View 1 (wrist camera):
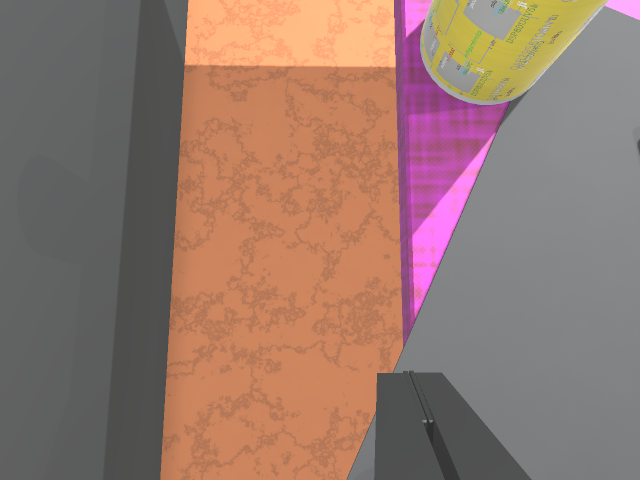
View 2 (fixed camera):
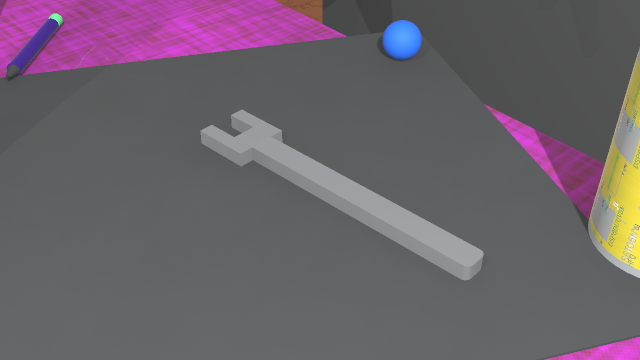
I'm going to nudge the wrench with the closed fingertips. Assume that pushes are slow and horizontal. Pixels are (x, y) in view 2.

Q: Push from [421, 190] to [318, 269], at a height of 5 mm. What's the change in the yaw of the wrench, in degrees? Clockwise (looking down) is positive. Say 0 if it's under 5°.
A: 37
